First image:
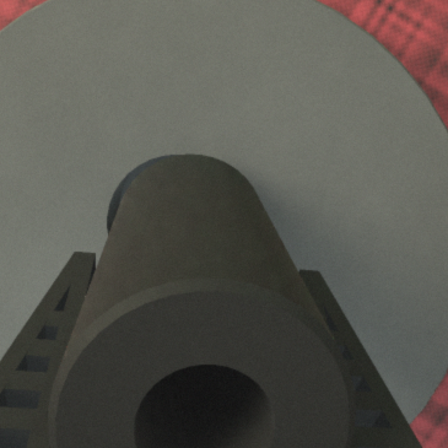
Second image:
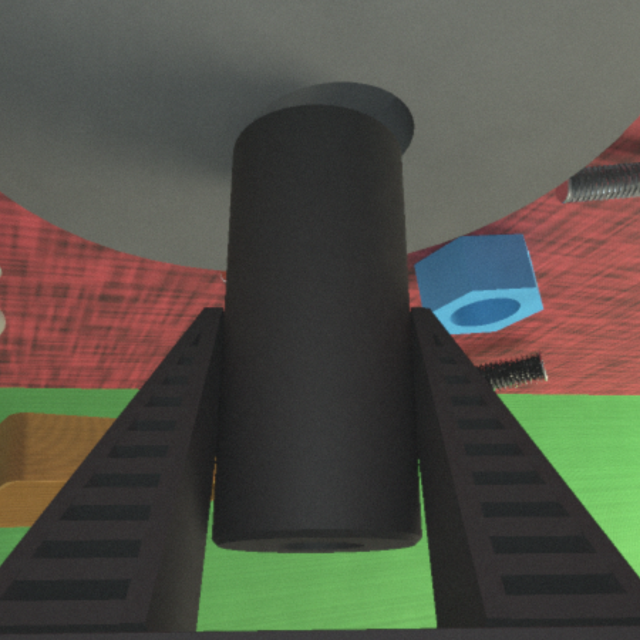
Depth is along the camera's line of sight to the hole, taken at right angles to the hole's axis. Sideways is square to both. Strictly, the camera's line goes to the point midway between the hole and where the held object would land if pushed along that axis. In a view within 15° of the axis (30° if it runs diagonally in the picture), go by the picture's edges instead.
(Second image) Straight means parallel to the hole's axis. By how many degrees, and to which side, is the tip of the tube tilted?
7° to the right
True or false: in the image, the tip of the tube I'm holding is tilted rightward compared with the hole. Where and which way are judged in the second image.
True
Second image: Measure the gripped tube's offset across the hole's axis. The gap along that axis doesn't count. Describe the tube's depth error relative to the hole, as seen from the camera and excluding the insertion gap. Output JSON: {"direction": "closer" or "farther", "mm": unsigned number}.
{"direction": "farther", "mm": 1.0}
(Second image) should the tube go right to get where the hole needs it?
yes
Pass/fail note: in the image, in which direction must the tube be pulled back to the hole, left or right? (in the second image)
Right
